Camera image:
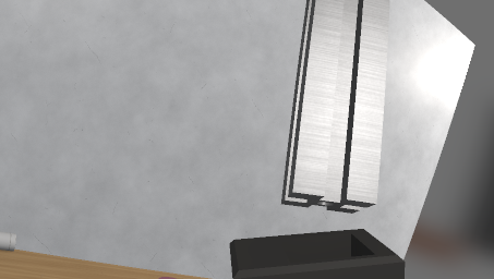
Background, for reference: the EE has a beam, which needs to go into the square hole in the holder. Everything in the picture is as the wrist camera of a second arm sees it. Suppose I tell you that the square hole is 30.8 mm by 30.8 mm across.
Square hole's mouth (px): [323, 246]
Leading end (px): [325, 203]
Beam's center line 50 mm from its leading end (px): [337, 82]
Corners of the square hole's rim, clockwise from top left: [278, 239], [351, 233], [375, 254], [290, 262]
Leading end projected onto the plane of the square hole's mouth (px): [326, 244]
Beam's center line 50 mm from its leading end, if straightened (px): [322, 70]

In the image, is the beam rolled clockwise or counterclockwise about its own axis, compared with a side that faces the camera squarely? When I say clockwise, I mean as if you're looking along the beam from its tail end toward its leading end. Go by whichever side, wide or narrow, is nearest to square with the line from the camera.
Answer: Counterclockwise

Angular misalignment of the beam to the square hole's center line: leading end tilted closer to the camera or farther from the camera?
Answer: Closer

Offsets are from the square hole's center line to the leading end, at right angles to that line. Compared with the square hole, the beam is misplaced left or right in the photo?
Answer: Right

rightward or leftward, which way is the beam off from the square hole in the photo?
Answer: rightward
